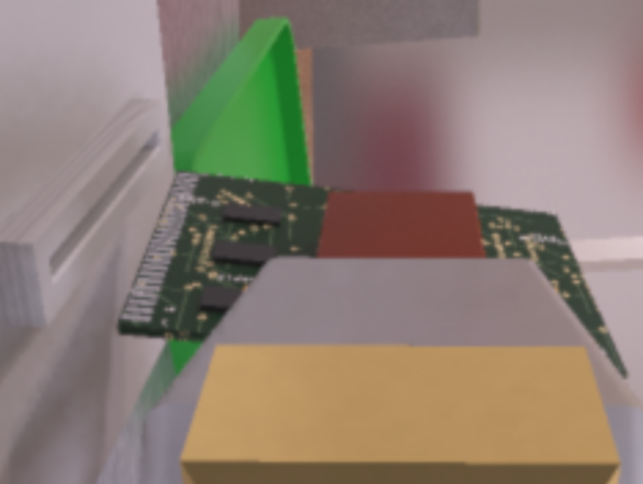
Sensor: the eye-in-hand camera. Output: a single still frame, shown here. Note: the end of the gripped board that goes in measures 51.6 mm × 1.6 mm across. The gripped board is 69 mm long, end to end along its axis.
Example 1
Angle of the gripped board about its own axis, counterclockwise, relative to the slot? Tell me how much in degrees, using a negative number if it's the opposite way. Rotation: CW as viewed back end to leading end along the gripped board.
2.3
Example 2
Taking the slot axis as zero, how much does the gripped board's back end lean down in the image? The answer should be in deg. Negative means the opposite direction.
5.4
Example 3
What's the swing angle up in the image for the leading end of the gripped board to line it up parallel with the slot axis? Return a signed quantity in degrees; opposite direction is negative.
-5.4
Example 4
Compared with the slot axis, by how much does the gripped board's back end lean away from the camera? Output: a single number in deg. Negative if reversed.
7.7
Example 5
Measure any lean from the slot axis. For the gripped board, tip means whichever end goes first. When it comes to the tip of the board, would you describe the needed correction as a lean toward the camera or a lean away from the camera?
Away
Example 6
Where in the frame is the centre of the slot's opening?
[114, 193]
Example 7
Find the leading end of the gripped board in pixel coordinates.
[151, 240]
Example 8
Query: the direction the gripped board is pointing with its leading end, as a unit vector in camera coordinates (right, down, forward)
[-0.99, -0.11, -0.10]
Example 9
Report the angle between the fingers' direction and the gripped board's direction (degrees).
93.1 degrees
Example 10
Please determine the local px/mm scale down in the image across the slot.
6.7
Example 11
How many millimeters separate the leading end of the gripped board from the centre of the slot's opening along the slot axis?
4.8 mm
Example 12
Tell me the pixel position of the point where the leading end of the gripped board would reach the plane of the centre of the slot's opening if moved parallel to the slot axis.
[120, 239]
